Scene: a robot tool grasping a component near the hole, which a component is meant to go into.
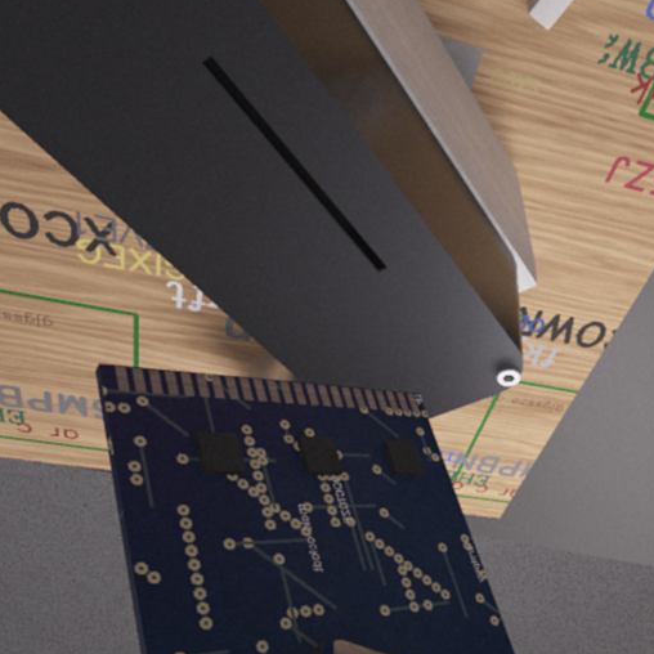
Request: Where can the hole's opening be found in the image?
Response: (304, 177)

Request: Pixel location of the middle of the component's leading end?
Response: (279, 382)

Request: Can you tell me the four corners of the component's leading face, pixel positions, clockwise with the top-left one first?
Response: (102, 362), (416, 392), (411, 397), (99, 370)

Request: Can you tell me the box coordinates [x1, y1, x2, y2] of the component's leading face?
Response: [99, 362, 416, 397]

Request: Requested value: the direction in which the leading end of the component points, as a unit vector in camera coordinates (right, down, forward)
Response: [-0.32, -0.85, 0.41]

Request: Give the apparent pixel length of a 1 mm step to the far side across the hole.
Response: 4.7

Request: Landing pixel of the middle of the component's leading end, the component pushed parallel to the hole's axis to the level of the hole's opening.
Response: (317, 173)

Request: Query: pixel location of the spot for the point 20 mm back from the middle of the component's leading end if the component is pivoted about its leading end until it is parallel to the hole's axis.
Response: (257, 502)

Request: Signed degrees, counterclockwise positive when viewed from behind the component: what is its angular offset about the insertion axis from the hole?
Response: +25

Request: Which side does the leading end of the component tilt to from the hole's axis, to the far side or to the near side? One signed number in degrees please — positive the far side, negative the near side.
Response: -4

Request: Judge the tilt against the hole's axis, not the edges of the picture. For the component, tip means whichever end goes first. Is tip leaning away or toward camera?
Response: toward

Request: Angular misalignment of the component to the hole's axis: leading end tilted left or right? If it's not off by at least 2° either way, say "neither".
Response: left

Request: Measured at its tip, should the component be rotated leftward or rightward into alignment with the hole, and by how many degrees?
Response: Rightward, 21°

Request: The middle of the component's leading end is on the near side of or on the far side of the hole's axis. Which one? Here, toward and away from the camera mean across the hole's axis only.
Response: near side
